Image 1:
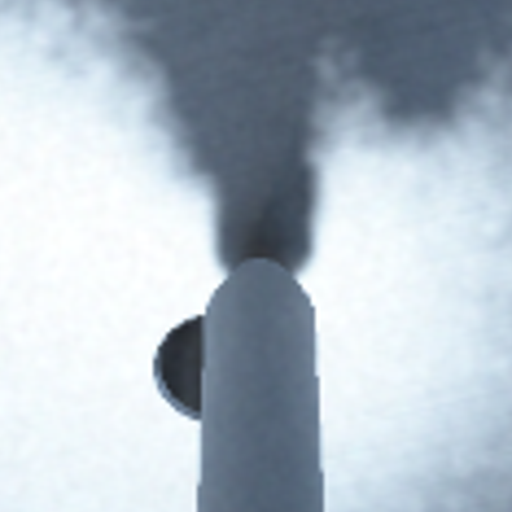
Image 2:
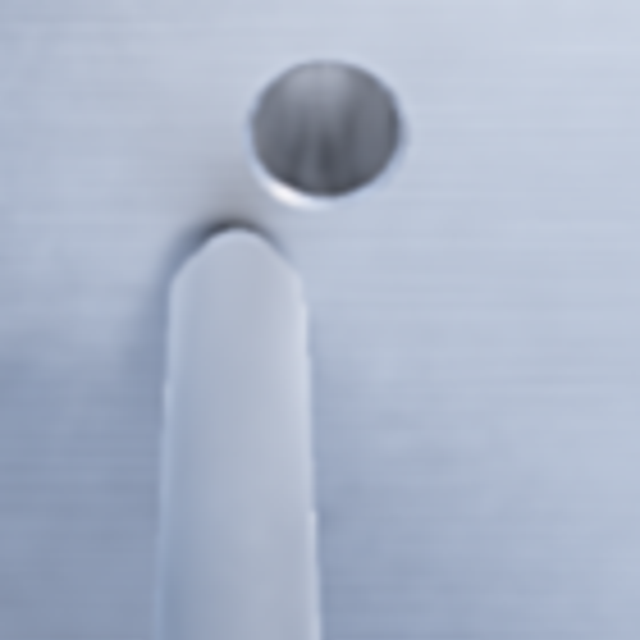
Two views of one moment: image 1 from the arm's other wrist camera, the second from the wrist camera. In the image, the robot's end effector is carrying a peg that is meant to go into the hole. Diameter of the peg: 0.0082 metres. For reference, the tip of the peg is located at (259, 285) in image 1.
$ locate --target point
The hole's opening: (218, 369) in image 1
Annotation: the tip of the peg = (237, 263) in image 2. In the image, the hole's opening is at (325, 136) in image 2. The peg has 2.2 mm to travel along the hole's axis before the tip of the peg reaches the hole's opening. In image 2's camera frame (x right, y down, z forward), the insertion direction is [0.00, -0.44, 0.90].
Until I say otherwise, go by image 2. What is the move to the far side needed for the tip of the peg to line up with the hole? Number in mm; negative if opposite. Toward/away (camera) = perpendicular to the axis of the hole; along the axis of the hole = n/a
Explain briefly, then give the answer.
Image 2: tip at (237, 263), hole at (325, 136)
Image 1: tip at (259, 285), hole at (218, 369)
Let g be the gap along the axis, d the offset away from image 2's camera, and s the offset to the right in image 2
s ≈ -5.7 mm
In image 2 it looks 7.5 mm out along the axis: 0.44 g + 0.9 d + 0.03 s = 7.5
In image 1 it looks -6.4 mm out along the axis: 0.53 g - 0.8 d + 0.27 s = -6.4
Solving: g = 2.1 mm, d = 7.5 mm
=> -7.5

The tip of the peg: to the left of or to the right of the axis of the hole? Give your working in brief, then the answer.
Tip at (237, 263), hole at (325, 136)
Gap along the axis ≈ 2.2 mm
Pushed straight in, it lands at (237, 246)
Its miss has a component of 91.9 px left
Scale that way ≈ 16.18 px/mm
Offset = 91.9 / 16.18 = 5.7 mm
=> left
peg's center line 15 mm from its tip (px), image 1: (260, 392)
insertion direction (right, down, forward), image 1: [0.00, -0.44, 0.90]
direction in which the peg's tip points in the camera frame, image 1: [0.00, -0.44, 0.90]
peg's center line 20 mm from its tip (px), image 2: (237, 438)
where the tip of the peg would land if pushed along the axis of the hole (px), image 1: (259, 270)

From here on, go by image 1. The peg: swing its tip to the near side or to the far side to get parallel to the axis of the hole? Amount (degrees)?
0°
